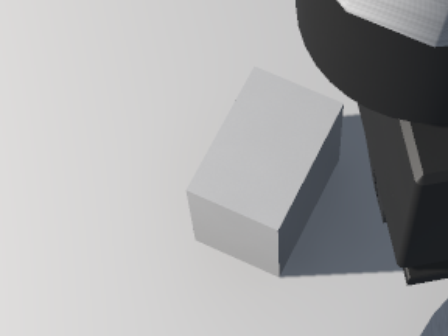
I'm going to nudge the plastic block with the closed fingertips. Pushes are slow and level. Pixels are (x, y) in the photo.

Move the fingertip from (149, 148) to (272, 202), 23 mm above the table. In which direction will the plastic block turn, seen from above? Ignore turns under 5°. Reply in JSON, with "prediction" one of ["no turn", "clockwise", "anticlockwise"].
{"prediction": "anticlockwise"}
